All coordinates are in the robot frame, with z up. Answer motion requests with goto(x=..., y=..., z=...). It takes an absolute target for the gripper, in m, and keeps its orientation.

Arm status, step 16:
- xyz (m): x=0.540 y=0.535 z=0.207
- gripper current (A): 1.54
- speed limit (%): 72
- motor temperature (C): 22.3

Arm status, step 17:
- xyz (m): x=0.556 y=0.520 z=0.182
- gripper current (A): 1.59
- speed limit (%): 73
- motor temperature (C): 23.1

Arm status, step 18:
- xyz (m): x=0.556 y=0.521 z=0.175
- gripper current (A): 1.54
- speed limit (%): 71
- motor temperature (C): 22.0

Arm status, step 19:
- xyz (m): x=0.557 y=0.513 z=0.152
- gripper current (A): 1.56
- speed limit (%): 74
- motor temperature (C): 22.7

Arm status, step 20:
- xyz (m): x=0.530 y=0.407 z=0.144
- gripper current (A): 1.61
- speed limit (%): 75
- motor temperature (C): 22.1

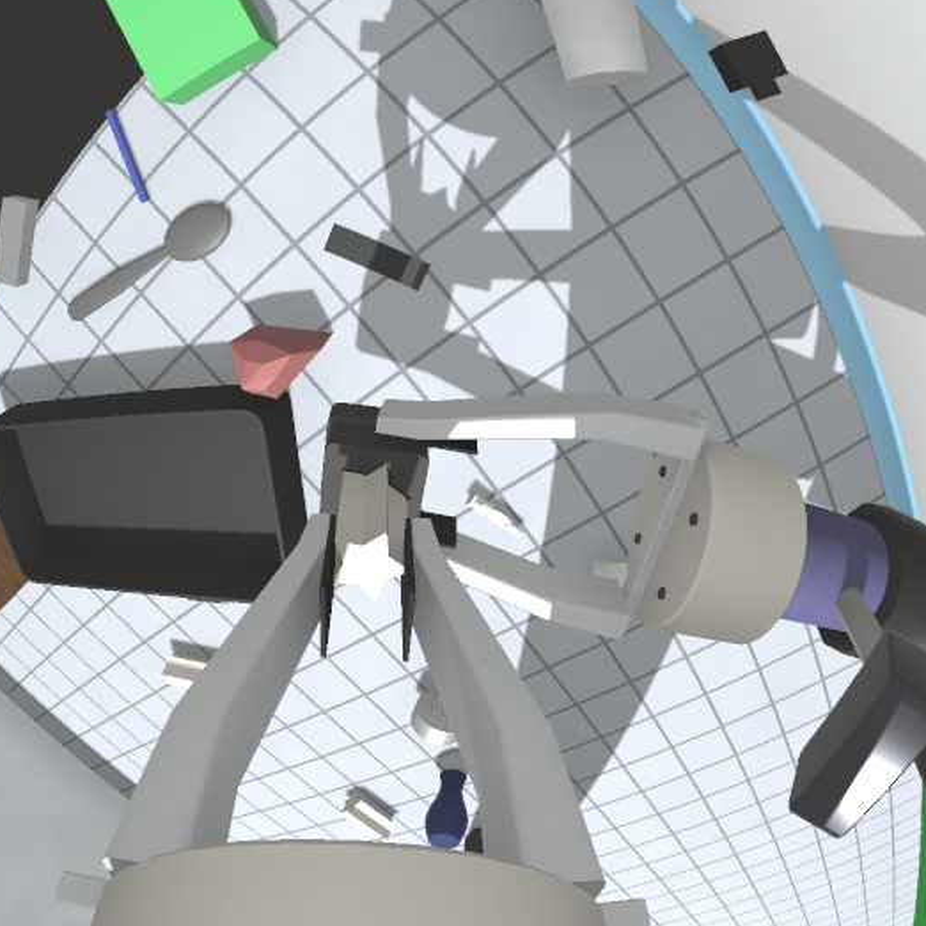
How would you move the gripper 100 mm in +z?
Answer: goto(x=0.530, y=0.407, z=0.244)
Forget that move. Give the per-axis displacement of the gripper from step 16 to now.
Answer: x=-0.010 y=-0.128 z=-0.063
